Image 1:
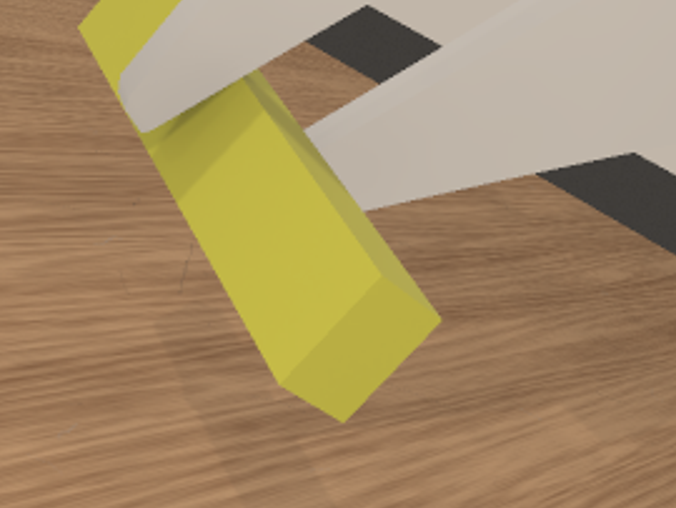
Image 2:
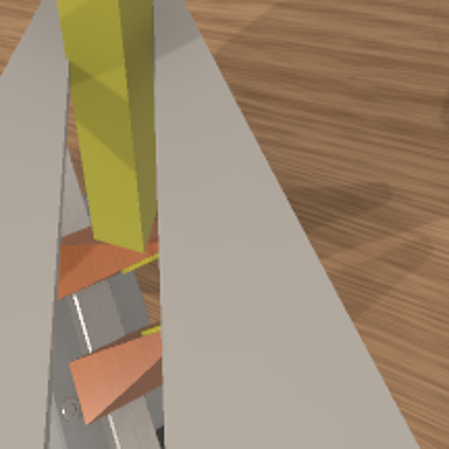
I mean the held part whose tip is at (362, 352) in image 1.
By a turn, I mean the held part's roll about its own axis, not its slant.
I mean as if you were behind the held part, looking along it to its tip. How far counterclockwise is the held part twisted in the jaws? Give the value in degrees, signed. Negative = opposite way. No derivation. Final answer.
-18.2
